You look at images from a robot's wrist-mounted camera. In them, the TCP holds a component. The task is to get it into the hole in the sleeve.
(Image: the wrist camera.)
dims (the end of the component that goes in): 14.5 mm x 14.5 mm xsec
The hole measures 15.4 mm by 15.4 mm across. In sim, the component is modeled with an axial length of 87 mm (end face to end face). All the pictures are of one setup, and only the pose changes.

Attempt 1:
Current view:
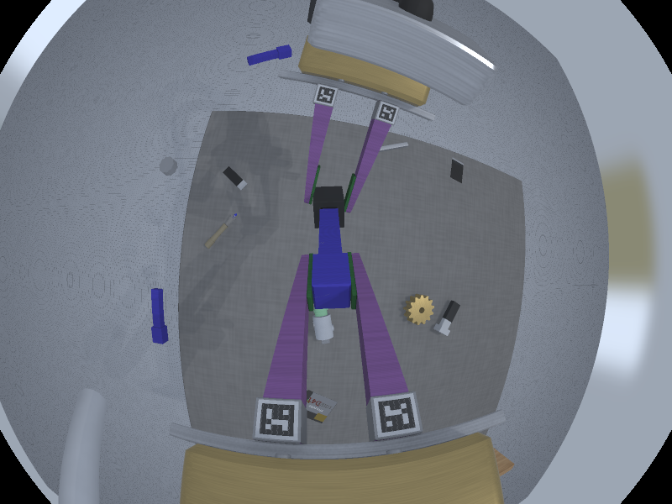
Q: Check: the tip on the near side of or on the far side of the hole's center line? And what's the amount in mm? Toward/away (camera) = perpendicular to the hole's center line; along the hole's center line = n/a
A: 0.0 mm
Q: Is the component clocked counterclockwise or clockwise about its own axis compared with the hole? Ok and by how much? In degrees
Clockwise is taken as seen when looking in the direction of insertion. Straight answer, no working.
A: 0 degrees
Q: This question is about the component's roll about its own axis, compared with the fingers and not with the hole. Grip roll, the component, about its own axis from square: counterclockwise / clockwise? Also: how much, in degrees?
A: 0 degrees
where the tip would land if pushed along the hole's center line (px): (329, 215)

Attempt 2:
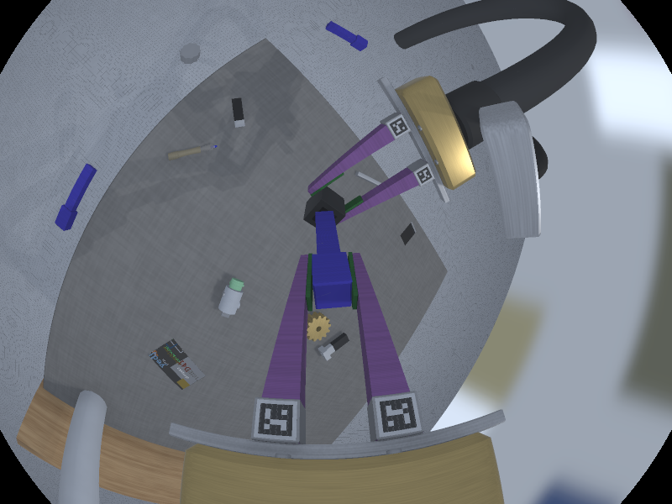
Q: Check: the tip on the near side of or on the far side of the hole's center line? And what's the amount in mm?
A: near side, 0.3 mm
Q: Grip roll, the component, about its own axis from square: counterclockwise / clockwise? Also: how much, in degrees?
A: counterclockwise, 1 degree
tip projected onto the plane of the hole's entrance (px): (324, 217)

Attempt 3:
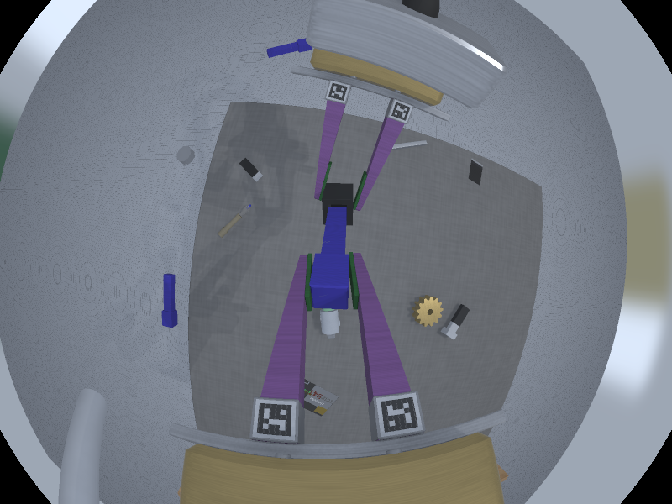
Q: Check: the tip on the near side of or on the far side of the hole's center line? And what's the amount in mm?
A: far side, 0.1 mm
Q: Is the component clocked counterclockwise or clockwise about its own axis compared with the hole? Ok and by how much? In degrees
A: 0 degrees
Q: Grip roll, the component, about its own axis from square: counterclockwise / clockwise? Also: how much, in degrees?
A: 0 degrees
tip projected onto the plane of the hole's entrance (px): (337, 212)

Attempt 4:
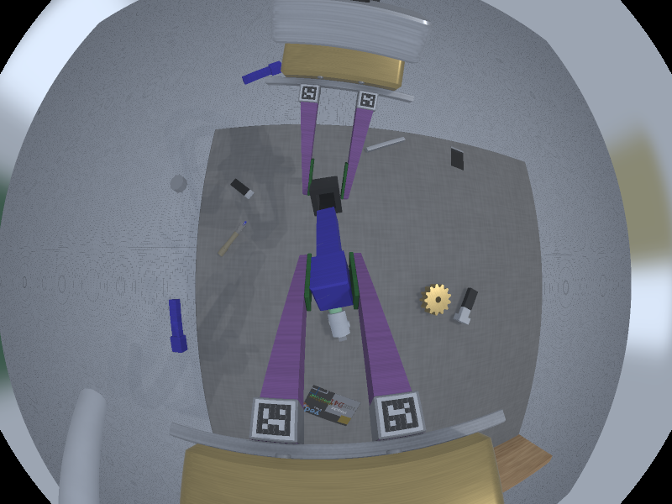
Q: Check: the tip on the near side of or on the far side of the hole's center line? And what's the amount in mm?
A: far side, 5.8 mm
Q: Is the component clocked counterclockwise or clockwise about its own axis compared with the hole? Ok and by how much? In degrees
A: counterclockwise, 5 degrees
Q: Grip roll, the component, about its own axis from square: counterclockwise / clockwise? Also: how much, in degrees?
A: counterclockwise, 12 degrees
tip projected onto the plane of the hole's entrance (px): (327, 207)

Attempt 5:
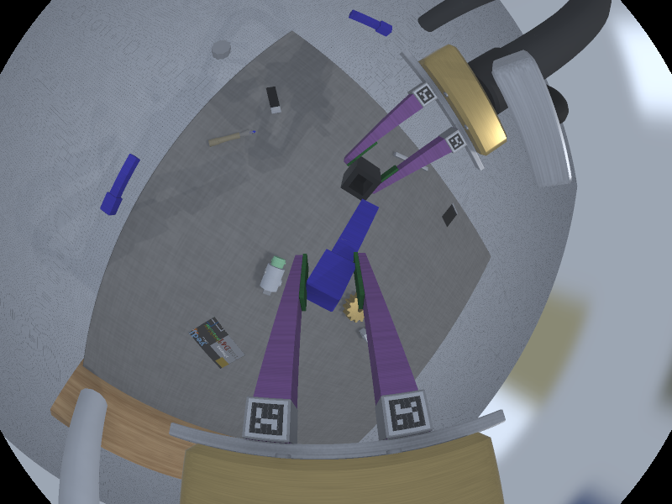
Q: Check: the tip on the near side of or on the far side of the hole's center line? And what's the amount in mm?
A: far side, 8.8 mm
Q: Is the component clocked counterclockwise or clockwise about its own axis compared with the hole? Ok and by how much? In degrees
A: counterclockwise, 16 degrees
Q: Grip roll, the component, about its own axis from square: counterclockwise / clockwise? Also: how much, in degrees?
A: clockwise, 15 degrees
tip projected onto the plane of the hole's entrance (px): (368, 194)

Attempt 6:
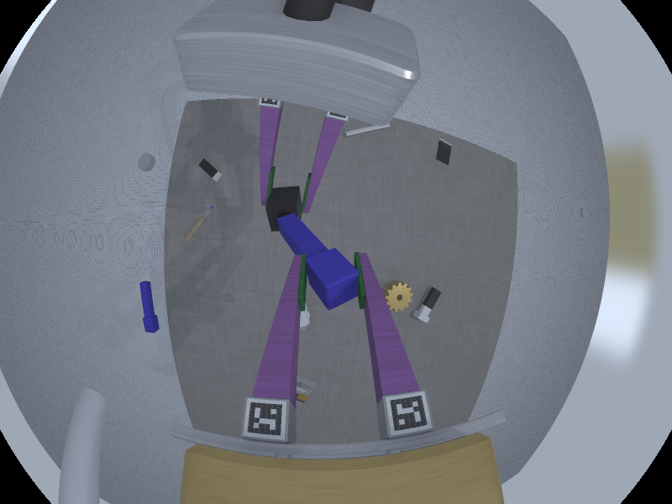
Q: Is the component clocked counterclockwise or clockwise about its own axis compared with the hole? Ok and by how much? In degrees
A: clockwise, 1 degree
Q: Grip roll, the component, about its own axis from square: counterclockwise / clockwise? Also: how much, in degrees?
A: counterclockwise, 2 degrees
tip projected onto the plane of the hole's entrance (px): (287, 219)
